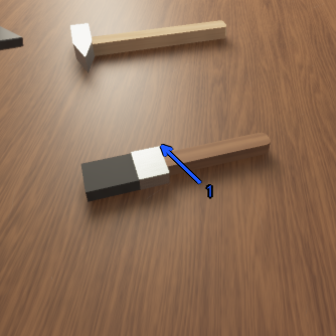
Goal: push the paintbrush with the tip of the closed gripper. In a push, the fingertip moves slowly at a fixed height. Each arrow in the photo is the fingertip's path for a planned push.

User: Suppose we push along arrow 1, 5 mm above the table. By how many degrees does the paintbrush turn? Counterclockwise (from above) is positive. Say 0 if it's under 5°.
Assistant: 32
